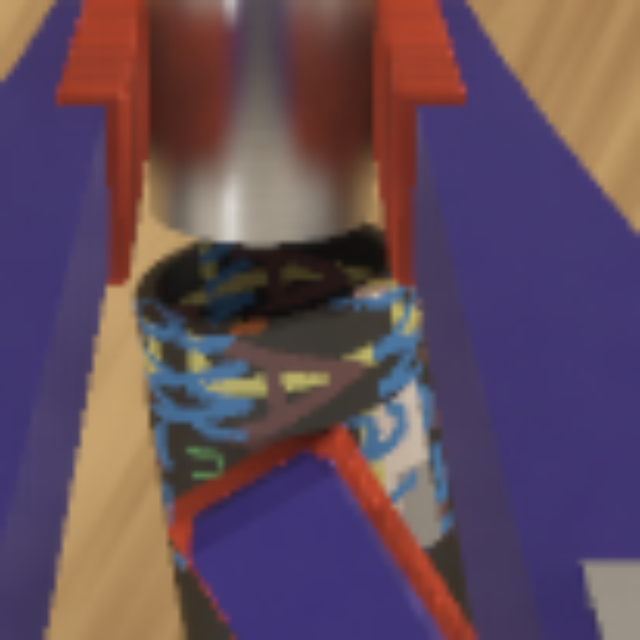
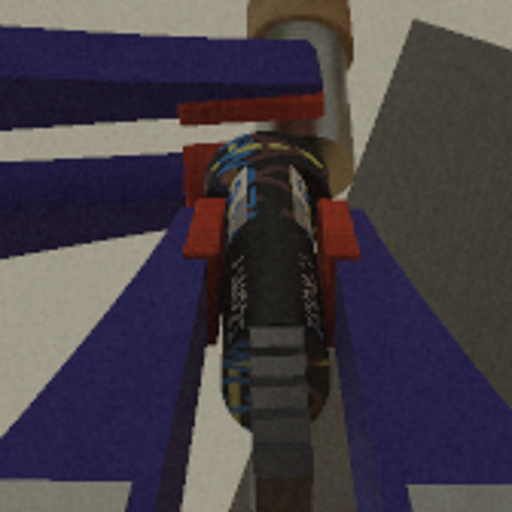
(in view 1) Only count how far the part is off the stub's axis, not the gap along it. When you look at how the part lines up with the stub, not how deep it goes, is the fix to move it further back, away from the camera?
Yes

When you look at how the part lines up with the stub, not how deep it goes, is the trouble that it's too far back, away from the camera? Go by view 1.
No

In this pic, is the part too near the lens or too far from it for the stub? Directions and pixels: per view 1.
Too near

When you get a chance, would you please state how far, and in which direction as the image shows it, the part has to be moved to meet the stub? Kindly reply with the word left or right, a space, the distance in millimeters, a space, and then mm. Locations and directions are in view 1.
left 0.9 mm

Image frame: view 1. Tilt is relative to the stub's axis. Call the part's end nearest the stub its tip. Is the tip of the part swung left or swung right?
It's swung left.

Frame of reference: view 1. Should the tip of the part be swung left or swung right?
It should be swung right.
